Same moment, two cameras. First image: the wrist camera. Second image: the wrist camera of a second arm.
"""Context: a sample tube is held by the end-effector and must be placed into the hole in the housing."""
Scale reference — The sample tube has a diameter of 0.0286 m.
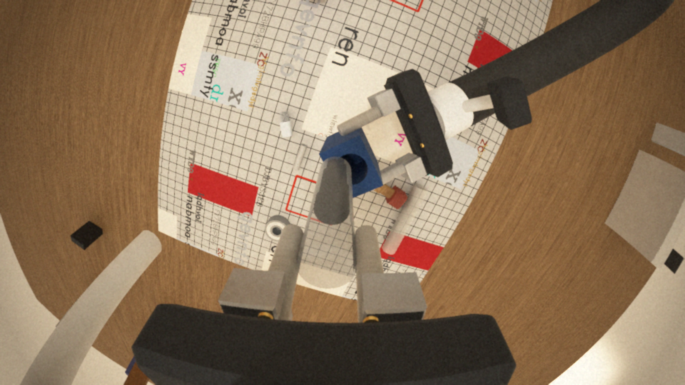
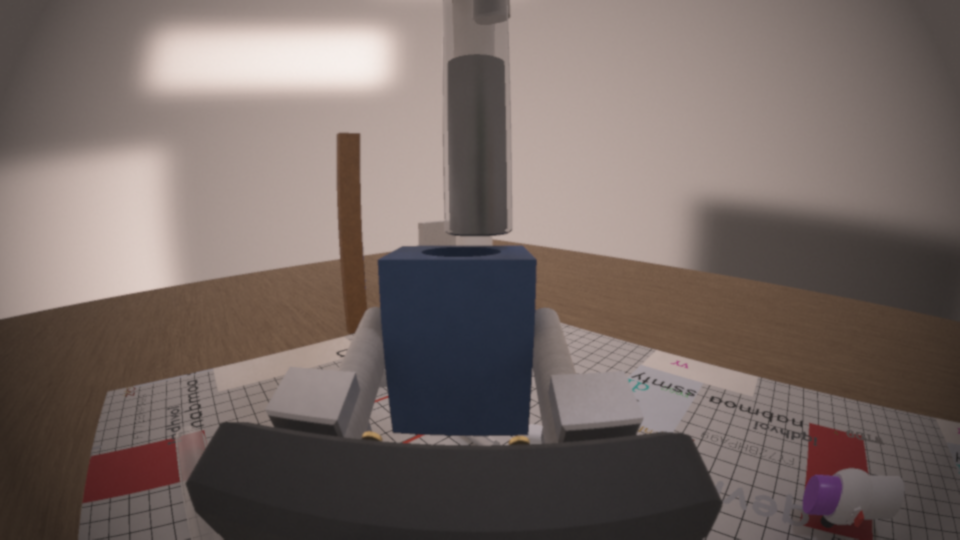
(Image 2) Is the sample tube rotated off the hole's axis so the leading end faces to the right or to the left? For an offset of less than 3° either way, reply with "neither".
neither
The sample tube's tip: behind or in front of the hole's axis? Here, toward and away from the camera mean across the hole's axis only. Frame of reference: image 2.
Behind
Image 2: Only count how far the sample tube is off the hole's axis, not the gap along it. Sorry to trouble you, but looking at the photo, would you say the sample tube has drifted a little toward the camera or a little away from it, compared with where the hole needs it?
away
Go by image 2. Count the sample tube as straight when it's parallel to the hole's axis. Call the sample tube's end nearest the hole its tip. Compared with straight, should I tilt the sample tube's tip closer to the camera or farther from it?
Closer to the camera.
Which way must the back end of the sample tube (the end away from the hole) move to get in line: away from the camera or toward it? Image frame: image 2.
Away from the camera
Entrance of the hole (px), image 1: [351, 169]
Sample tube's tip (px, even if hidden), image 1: [335, 171]
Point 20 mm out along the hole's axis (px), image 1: [350, 177]
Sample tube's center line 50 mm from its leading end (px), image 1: [333, 194]
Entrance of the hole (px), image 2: [461, 251]
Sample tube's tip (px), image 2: [478, 232]
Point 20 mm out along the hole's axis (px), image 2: [460, 200]
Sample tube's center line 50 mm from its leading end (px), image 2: [476, 114]
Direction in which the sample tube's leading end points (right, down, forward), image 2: [0.01, 0.98, 0.21]
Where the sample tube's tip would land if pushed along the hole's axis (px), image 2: [478, 247]
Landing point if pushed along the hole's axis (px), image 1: [336, 168]
